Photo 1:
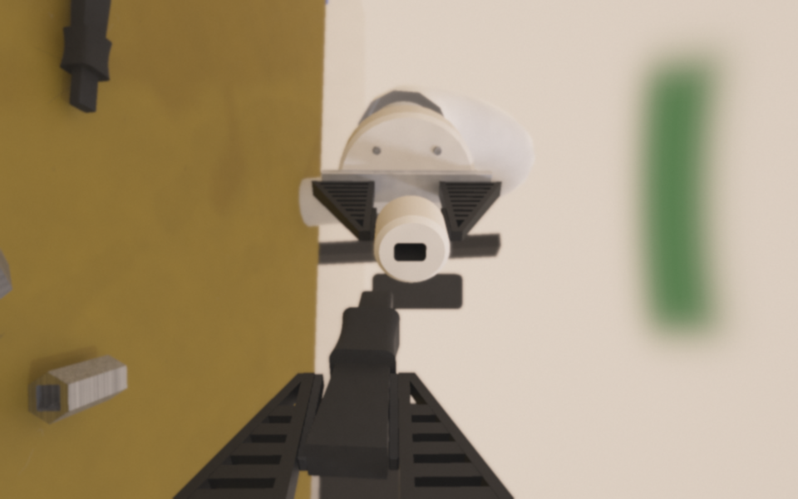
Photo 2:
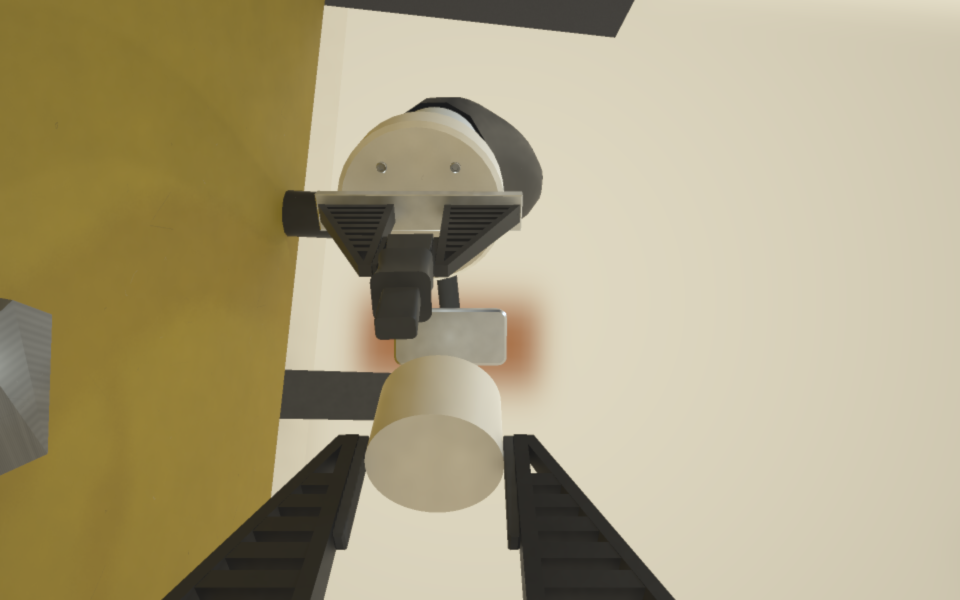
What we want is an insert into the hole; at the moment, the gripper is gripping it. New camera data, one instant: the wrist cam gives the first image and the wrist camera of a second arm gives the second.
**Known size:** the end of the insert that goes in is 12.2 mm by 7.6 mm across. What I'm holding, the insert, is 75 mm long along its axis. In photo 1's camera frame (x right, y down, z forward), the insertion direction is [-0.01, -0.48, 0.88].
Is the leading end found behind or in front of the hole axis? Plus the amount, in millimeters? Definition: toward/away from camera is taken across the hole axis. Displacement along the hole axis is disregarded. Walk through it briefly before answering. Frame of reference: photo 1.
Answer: Leading end at (377, 299), hole at (410, 252)
Gap along the axis ≈ 18.2 mm
Pushed straight in, it lands at (378, 274)
Its miss has a component of 21.8 px away from the viewer
Scale that way ≈ 2.06 px/mm
Offset = 21.8 / 2.06 = 10.6 mm
Answer: Behind, 10.6 mm
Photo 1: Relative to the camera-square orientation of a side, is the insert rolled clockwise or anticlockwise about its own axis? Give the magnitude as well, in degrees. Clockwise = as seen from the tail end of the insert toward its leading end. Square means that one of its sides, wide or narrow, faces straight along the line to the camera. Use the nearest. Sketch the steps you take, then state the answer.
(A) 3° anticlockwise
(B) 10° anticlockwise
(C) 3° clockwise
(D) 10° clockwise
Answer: Across its leading end, its midline runs from (362, 298) to (392, 299)
Square to the camera, that would run from (362, 296) to (391, 301)
So it's rolled about 10° anticlockwise
Answer: B
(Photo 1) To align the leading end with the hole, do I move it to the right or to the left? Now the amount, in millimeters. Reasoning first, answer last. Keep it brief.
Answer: Leading end at (377, 299), hole at (410, 252)
Gap along the axis ≈ 18.2 mm
Pushed straight in, it lands at (378, 274)
Its miss has a component of 31.5 px to the left
Scale that way ≈ 2.39 px/mm
Offset = 31.5 / 2.39 = 13.2 mm
Answer: Right, 13.2 mm
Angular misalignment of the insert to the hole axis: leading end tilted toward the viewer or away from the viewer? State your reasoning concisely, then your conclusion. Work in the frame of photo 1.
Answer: If it were straight, the insert would be seen about 35° from end-on
It's seen about 30° from end-on
Its tail end leans 35 - 30 = 5° toward the viewer, so its leading end points away from the viewer
Answer: Away
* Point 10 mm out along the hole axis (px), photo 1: (410, 264)
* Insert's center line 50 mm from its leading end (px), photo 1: (360, 388)
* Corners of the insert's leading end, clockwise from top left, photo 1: (362, 290), (392, 291), (392, 307), (362, 306)
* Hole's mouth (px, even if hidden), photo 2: (438, 399)
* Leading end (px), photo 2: (395, 328)
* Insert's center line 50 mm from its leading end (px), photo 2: (407, 266)
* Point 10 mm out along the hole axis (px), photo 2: (440, 375)
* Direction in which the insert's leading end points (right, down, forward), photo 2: [0.06, 0.42, -0.91]
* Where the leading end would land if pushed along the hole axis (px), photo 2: (385, 367)
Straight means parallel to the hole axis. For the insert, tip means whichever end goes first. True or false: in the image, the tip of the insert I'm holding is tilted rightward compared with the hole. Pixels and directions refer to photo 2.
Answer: True
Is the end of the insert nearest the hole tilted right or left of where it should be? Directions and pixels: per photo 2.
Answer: right
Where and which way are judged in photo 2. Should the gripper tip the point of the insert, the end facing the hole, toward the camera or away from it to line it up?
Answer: Away from it
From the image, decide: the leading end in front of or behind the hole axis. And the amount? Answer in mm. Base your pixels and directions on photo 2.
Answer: In front, 7.8 mm
